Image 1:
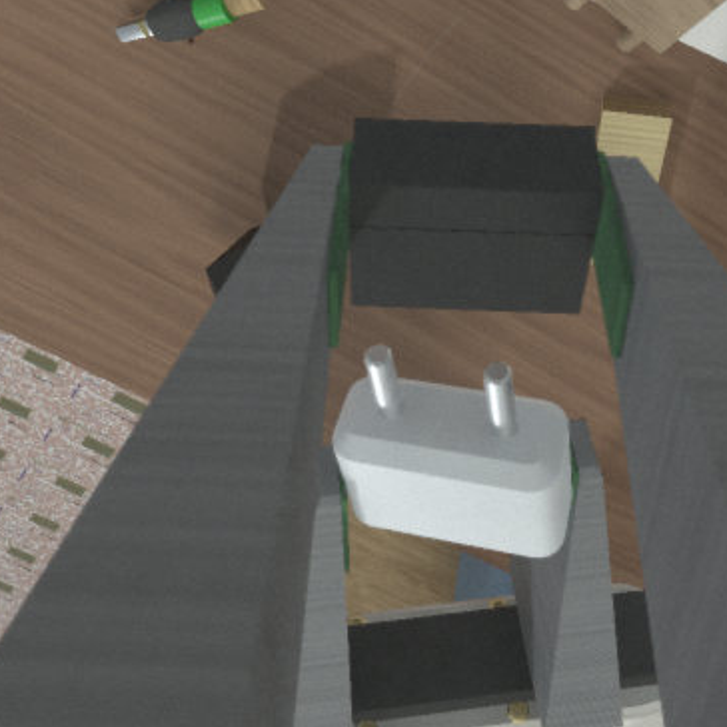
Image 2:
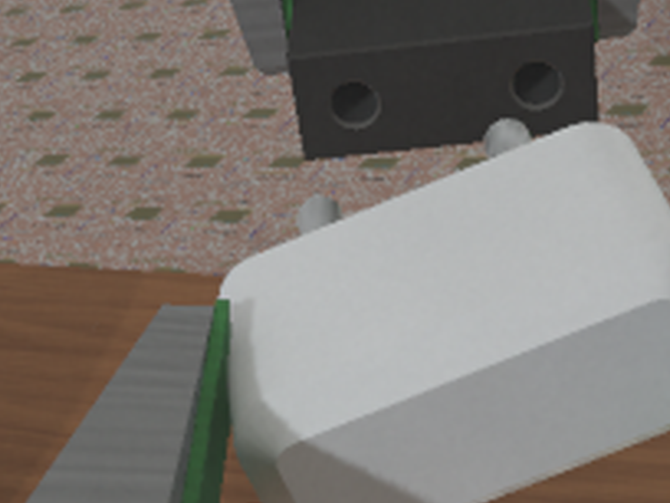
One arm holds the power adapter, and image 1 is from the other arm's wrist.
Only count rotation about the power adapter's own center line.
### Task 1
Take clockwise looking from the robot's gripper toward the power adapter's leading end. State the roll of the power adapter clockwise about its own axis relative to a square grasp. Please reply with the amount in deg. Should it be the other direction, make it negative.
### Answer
-23
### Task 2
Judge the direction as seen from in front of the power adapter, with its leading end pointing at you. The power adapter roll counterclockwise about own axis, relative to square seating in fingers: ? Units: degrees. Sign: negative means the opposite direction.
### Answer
-23
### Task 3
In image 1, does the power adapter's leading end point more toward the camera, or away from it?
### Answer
toward
